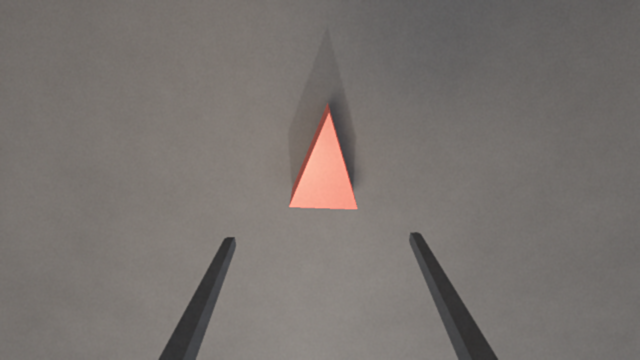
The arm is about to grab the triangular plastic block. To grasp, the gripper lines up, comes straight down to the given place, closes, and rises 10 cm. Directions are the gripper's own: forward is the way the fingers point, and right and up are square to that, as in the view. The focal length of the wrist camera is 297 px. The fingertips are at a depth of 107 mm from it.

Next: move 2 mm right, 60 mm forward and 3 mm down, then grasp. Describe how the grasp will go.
A finger catches its edge, and pushes it aside.
